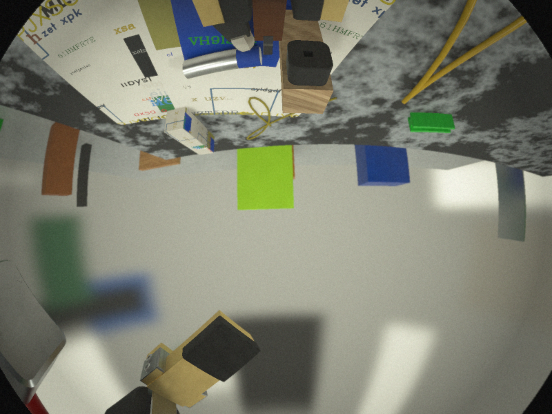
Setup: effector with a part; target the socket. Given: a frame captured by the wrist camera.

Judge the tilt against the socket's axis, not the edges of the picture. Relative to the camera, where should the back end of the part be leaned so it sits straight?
Away from the camera
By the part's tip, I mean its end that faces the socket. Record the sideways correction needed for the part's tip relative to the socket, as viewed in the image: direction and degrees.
Right, 4°
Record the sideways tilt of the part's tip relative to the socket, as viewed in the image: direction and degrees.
Left, 4°
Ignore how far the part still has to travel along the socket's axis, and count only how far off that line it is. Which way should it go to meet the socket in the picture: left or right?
Right
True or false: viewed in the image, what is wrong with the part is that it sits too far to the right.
False
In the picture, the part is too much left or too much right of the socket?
Too much left
